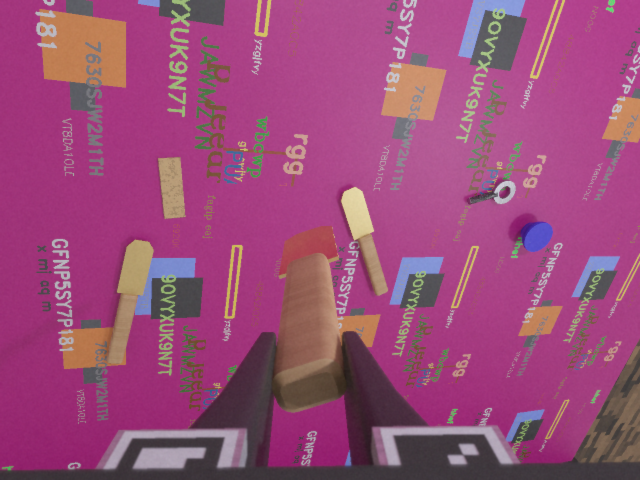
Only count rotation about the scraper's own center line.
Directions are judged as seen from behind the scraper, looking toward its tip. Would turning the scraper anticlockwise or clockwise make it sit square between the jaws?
Clockwise

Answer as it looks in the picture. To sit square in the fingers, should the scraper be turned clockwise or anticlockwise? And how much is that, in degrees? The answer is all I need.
Clockwise, 18.6 degrees

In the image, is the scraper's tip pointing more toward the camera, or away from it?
Away

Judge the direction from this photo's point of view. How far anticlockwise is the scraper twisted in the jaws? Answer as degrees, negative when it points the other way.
18.6
